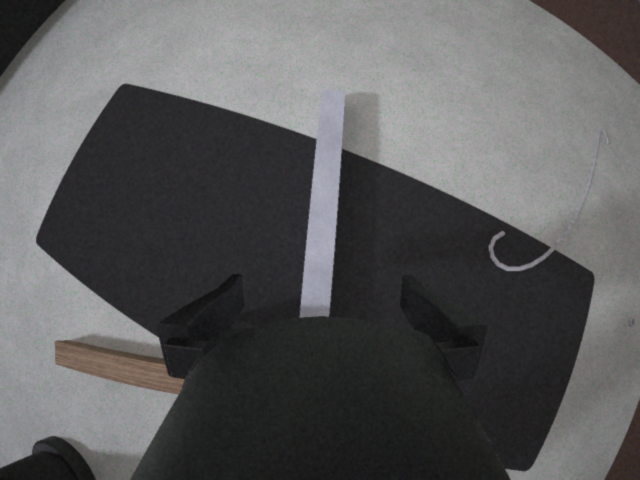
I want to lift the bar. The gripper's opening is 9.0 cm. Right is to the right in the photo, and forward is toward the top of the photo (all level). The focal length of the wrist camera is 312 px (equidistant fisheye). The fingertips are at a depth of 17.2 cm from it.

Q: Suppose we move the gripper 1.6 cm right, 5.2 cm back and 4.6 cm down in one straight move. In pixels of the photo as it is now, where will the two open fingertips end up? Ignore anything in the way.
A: [280, 367] and [406, 365]

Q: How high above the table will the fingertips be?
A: 1.5 cm

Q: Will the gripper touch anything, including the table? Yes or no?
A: Yes
